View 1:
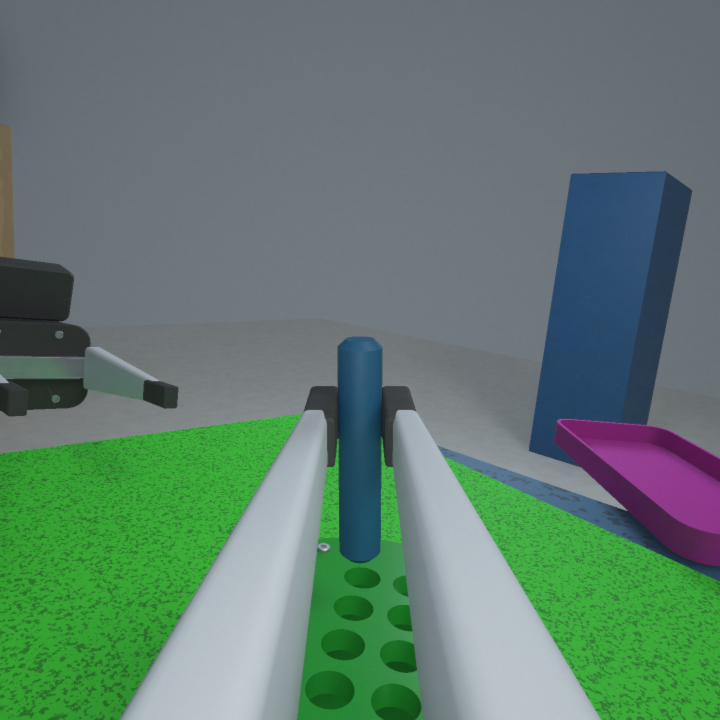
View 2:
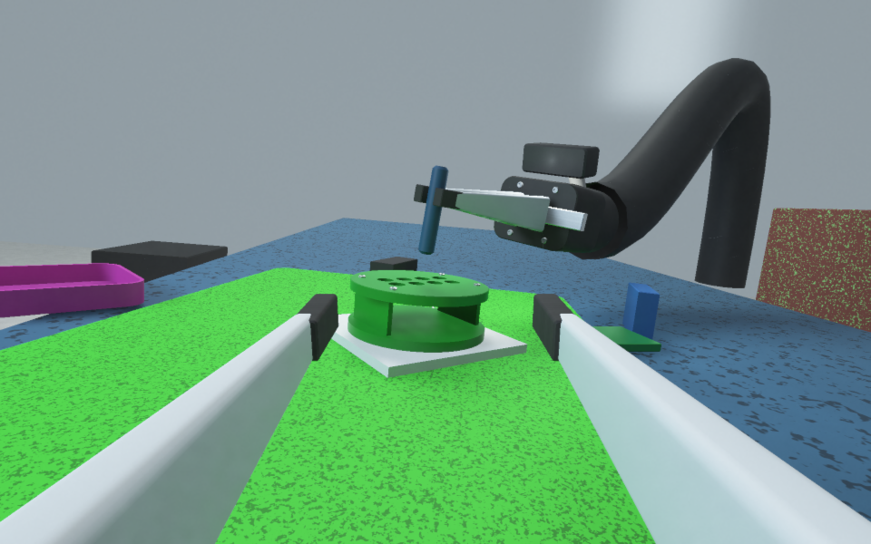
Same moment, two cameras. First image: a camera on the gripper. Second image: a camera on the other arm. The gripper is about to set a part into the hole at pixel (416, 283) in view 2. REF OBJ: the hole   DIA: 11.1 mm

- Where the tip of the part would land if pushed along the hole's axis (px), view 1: (353, 622)
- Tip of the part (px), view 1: (359, 555)
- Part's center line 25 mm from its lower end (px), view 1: (359, 465)
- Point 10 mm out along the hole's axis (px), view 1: (356, 574)
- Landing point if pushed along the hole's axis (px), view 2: (423, 282)
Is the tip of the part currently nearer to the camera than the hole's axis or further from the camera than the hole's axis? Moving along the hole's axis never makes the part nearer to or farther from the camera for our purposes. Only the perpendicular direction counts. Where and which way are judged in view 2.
Further
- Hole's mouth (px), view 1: (353, 607)
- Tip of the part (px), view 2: (425, 253)
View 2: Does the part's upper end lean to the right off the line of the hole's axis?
Yes
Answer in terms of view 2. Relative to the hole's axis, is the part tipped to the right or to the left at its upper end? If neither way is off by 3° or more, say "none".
Right
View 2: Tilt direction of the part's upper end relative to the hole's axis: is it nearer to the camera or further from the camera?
Nearer
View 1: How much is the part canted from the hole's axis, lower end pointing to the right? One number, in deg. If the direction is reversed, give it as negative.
5
